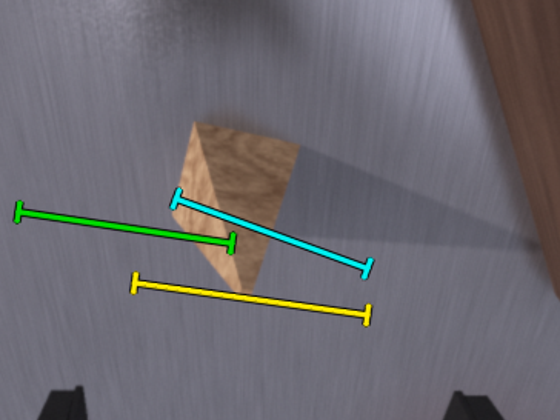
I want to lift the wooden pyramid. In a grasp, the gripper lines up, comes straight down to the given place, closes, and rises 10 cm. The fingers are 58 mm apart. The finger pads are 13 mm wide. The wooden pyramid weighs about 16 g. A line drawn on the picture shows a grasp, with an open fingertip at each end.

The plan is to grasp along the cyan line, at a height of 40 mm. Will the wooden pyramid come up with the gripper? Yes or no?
Yes
